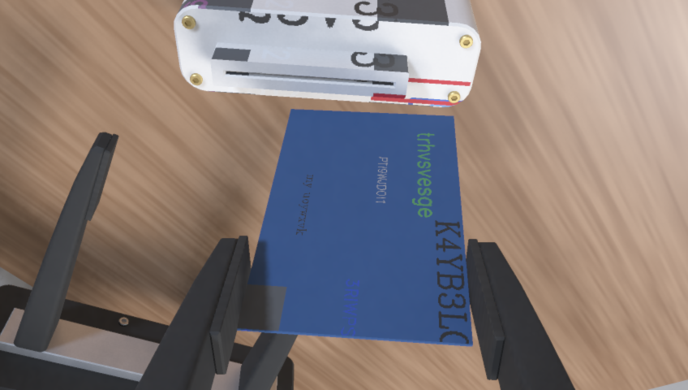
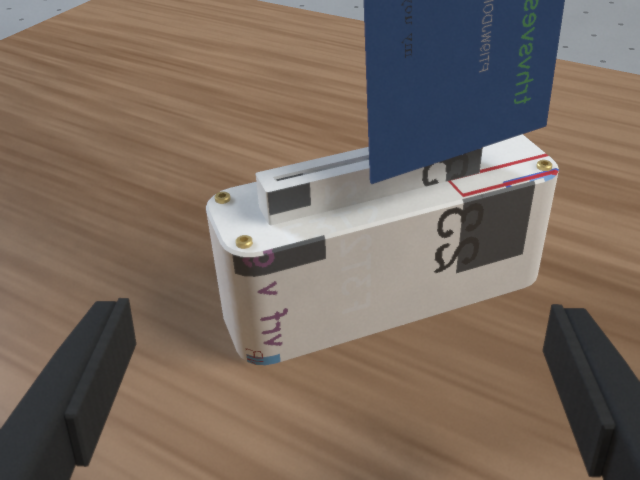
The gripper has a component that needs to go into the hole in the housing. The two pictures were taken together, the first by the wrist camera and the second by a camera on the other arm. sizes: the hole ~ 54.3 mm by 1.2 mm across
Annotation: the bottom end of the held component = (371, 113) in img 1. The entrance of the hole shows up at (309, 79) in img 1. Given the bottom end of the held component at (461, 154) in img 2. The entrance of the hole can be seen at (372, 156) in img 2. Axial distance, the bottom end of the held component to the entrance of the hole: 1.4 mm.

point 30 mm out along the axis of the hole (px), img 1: (301, 137)
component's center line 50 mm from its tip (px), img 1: (362, 222)
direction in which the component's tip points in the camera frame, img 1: [0.08, -0.69, 0.72]
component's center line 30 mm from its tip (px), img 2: (468, 47)
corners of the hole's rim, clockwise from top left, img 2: (279, 176), (457, 135), (459, 137), (281, 179)
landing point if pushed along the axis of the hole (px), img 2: (460, 158)
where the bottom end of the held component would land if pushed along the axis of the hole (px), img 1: (371, 110)
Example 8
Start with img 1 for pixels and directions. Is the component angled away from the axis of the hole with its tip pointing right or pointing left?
right
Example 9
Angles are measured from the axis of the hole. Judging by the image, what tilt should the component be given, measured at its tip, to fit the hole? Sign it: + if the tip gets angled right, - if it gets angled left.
-3°
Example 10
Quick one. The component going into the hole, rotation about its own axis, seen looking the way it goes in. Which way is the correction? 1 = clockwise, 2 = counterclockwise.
1
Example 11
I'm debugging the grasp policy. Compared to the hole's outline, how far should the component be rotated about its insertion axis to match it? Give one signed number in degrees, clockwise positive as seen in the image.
4°
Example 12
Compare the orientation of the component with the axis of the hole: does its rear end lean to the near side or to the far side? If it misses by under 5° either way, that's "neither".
neither
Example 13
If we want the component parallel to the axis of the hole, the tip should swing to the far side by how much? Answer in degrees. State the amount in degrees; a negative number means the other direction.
1
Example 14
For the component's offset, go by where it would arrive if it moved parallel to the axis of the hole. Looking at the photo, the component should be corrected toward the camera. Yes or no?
Yes
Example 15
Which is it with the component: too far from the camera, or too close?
Too far from the camera, 10 mm.
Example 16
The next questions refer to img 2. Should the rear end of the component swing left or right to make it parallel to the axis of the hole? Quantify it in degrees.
right, 2°
